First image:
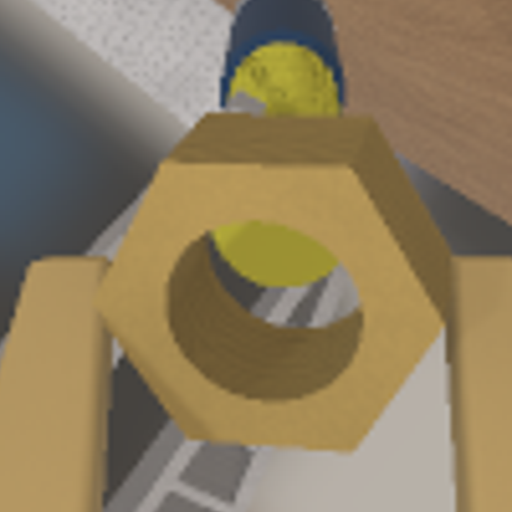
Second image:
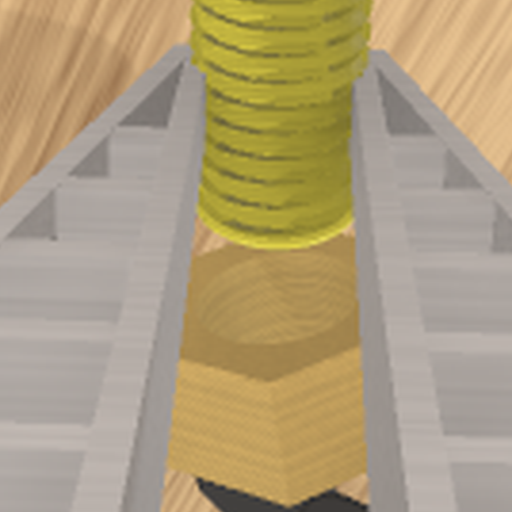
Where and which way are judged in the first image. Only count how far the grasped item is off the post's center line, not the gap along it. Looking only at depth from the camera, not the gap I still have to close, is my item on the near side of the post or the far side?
It's on the near side.

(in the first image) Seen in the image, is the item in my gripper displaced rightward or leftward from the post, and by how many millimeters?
Rightward, 0.8 mm

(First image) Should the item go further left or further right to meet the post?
left

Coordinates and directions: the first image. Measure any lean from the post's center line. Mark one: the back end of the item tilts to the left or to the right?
left
